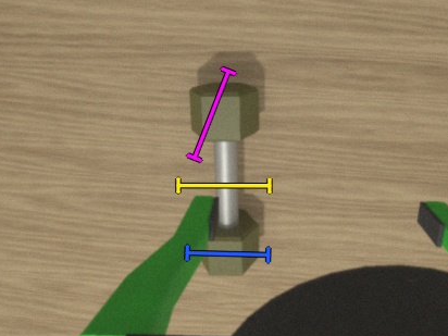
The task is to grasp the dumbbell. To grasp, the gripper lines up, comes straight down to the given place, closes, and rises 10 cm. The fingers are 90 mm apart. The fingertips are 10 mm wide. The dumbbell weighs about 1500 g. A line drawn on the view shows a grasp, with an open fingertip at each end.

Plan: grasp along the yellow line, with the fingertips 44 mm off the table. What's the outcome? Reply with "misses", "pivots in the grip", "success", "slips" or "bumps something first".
misses
